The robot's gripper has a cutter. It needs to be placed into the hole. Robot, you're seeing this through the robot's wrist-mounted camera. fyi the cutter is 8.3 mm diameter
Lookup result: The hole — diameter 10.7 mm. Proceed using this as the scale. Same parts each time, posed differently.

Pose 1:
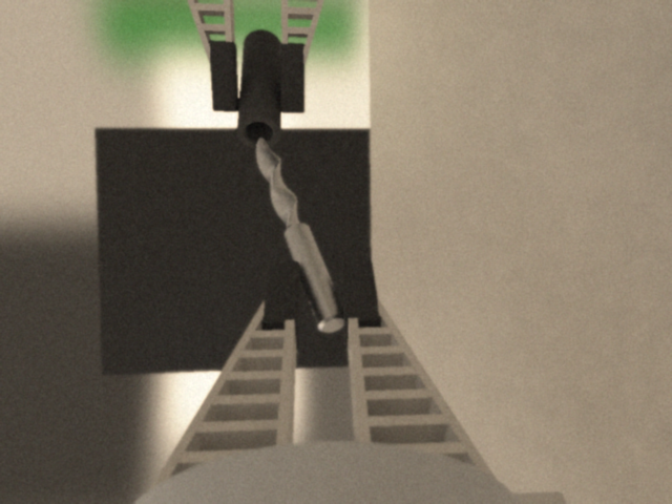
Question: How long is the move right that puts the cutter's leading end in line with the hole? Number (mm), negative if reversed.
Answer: -1.7
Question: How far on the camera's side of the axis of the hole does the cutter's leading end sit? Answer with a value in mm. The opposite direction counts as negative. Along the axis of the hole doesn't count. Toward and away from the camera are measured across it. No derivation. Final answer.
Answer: -0.7
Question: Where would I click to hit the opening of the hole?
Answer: [259, 133]
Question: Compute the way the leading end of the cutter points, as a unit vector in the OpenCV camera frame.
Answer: [-0.33, -0.74, 0.59]
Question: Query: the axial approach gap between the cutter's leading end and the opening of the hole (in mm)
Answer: 5.8

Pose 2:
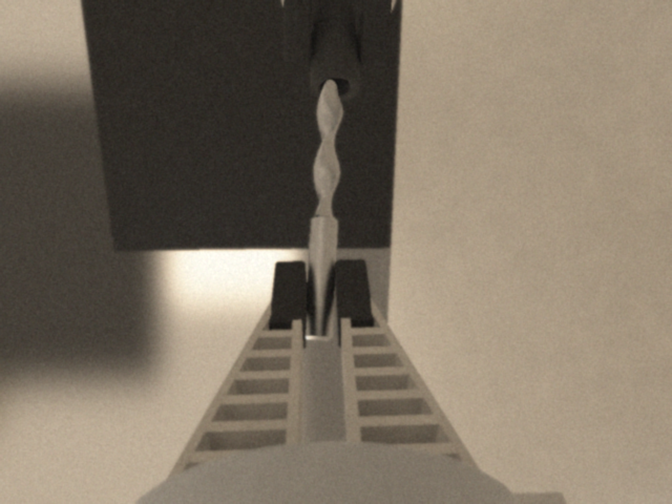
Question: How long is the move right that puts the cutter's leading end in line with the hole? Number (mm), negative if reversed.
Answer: 1.3
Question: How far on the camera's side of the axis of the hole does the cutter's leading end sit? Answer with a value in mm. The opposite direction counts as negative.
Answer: 6.5
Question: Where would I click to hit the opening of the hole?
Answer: [335, 88]
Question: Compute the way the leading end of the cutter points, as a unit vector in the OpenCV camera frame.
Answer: [0.04, -0.97, 0.22]
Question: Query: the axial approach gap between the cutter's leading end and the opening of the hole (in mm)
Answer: 3.6

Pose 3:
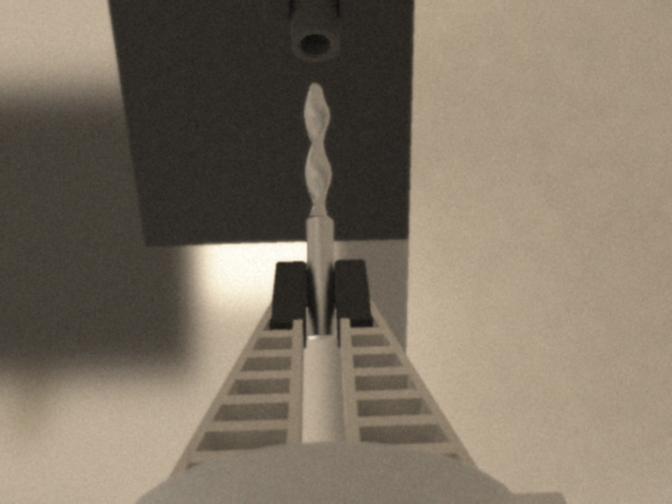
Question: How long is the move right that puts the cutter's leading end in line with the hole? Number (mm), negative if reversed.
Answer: 0.0
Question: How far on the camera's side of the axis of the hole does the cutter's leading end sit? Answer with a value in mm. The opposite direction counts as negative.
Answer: 0.0
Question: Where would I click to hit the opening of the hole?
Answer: [315, 46]
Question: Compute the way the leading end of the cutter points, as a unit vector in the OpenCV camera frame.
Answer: [-0.03, -0.97, 0.26]
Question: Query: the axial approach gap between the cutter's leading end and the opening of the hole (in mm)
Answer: 17.3

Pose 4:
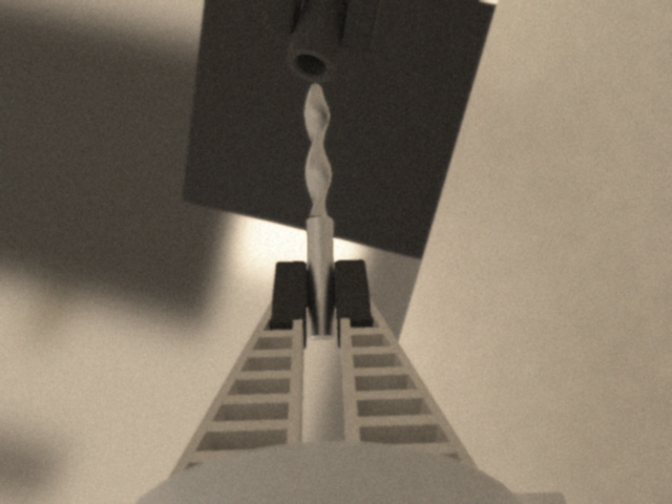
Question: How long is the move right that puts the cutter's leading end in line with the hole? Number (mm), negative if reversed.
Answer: -4.2
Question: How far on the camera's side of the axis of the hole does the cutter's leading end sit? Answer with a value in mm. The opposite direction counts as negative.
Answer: -3.1
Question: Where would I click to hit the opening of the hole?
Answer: [310, 66]
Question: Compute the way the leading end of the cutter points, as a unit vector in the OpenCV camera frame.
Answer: [-0.03, -0.97, 0.26]
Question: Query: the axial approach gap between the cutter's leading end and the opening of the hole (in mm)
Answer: 5.6
